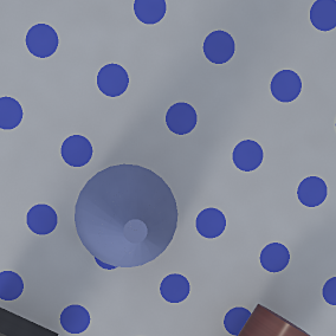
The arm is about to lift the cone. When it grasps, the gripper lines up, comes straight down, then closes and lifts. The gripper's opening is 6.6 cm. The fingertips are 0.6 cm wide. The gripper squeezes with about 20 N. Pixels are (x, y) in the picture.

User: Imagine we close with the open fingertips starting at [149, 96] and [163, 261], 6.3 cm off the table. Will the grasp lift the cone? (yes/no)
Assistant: no
